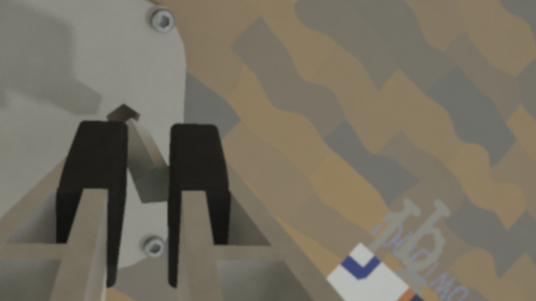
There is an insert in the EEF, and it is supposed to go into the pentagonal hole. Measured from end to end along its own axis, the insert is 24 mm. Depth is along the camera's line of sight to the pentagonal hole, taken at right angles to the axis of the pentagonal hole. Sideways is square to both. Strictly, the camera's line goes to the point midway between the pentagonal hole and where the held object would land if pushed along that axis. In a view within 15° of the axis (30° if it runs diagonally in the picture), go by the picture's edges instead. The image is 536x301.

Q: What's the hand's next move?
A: It's lined up and straight, so guide it straight in.
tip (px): (130, 134)
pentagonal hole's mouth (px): (123, 120)
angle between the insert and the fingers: 12 degrees
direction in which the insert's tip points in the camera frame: [-0.30, -0.30, 0.91]
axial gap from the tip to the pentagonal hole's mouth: 8.7 mm
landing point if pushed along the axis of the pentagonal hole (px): (124, 120)
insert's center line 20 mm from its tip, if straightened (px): (150, 176)
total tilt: 0 degrees
